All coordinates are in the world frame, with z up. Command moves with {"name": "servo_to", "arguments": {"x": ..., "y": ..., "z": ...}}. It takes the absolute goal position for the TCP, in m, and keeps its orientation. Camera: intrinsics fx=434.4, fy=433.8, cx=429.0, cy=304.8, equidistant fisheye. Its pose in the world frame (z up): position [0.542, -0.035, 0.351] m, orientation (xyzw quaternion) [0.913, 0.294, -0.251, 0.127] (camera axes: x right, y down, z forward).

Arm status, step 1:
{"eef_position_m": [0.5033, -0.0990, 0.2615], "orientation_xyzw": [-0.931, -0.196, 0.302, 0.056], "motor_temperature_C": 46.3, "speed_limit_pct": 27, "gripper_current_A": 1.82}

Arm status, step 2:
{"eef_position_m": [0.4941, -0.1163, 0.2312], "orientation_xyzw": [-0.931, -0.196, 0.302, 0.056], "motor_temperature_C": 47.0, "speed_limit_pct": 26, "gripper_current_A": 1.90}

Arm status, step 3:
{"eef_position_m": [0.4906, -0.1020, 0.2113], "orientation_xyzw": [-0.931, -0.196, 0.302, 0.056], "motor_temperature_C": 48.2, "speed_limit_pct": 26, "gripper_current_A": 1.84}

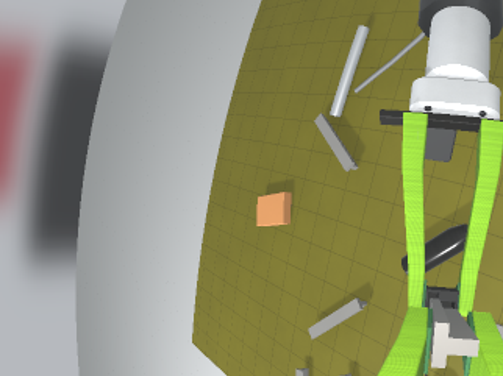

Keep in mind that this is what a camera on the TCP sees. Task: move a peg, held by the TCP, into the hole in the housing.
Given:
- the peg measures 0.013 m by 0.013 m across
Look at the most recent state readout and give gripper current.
1.84 A
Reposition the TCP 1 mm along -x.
{"name": "servo_to", "arguments": {"x": 0.4896, "y": -0.1020, "z": 0.2113}}
